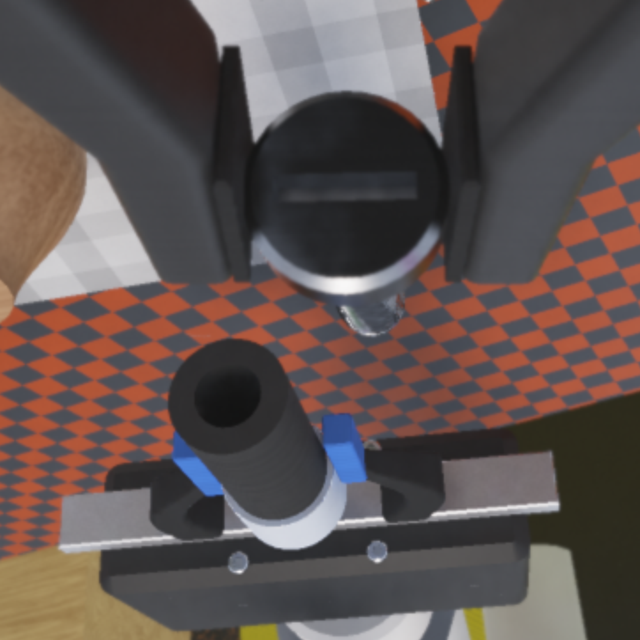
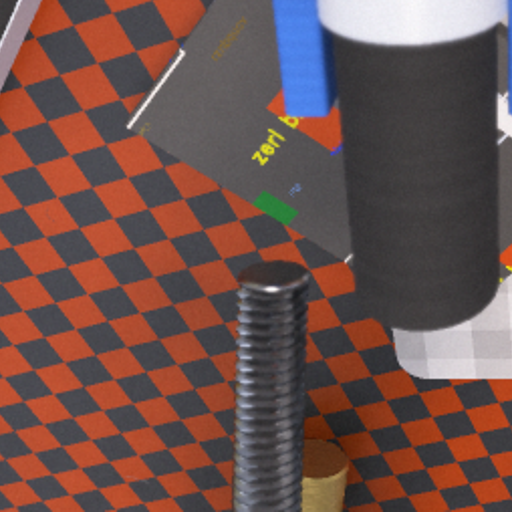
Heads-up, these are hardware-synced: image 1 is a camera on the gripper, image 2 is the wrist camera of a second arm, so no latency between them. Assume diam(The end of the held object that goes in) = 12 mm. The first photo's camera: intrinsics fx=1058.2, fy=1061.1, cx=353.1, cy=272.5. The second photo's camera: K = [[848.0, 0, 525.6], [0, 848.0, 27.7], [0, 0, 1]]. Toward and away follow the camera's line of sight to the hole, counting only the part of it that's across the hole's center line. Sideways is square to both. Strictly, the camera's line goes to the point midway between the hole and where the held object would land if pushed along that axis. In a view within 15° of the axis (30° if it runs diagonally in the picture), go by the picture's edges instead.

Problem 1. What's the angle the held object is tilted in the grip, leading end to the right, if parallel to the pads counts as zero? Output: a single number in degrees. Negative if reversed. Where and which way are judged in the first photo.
3.3

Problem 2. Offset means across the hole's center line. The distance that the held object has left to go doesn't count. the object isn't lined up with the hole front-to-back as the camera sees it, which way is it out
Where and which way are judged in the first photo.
back, away from the camera

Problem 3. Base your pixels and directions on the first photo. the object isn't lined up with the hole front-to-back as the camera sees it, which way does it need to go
forward, toward the camera

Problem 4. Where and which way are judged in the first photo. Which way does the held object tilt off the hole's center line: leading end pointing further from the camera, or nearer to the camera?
Further

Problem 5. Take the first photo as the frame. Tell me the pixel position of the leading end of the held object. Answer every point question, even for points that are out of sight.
(371, 303)

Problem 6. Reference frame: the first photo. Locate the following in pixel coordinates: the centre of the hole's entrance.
(227, 394)

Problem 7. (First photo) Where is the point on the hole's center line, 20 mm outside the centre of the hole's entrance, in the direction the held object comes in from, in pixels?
(198, 350)

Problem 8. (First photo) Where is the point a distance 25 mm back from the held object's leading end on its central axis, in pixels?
(364, 274)

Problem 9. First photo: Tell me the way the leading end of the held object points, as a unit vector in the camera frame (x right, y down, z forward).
[0.06, 0.20, 0.98]

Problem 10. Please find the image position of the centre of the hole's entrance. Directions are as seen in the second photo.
(427, 280)

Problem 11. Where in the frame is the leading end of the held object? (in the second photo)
(274, 272)

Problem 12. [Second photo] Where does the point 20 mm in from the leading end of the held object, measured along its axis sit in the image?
(270, 384)

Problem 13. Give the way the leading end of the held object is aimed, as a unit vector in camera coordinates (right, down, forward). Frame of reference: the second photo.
[0.06, -0.99, -0.10]

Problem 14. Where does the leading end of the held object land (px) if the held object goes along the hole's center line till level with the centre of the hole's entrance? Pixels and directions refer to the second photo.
(269, 235)

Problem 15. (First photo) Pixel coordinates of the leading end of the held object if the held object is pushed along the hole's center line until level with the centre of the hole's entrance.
(376, 320)

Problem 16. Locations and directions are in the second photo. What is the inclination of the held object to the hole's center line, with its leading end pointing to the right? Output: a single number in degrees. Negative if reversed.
7.1
